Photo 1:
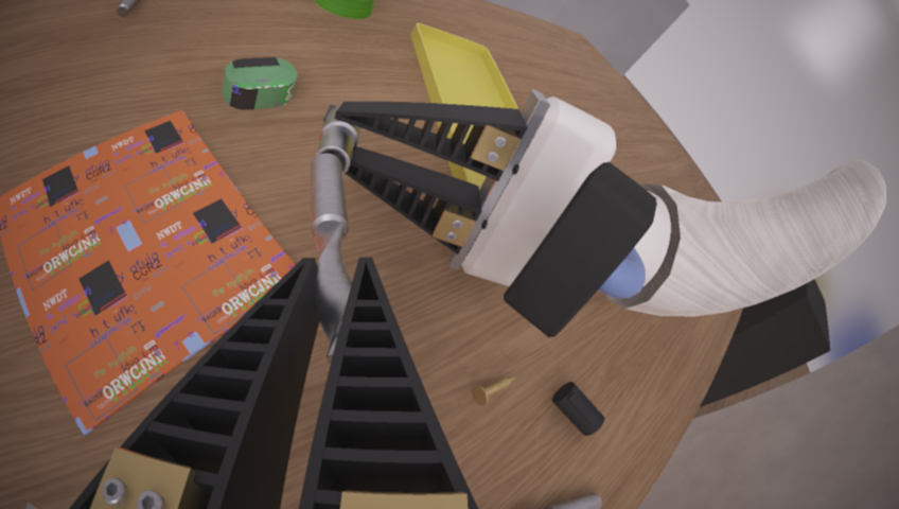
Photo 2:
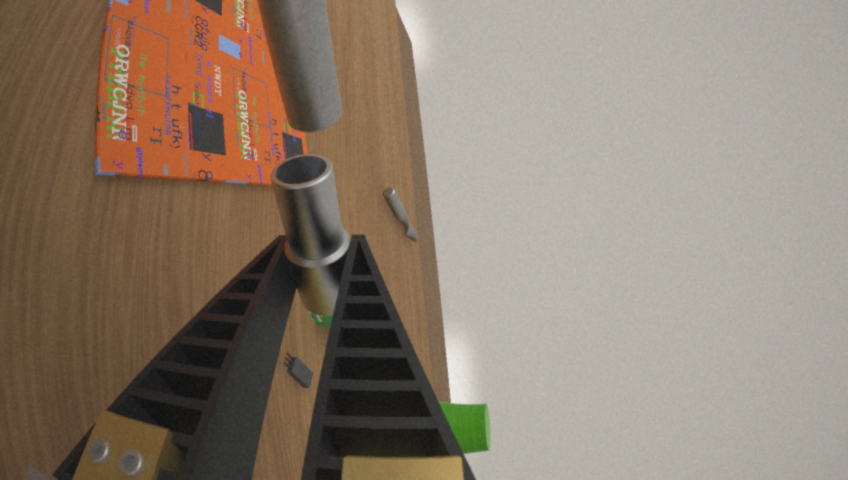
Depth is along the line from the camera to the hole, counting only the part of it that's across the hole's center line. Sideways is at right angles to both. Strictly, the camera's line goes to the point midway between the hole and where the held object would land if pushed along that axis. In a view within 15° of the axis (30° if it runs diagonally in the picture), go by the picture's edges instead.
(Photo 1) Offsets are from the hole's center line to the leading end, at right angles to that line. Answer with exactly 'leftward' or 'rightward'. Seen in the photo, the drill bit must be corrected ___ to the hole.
rightward
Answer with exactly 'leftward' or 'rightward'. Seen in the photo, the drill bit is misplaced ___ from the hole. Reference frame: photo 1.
leftward
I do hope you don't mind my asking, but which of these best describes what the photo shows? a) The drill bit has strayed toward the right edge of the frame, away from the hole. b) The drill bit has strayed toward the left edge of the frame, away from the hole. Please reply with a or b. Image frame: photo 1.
b
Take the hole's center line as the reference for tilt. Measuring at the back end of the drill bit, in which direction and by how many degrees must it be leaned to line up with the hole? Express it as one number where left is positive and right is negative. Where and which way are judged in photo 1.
+11°
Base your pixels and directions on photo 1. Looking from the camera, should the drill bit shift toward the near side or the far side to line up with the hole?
Far side
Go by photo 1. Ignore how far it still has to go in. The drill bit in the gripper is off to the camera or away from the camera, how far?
To the camera, 4.8 mm.
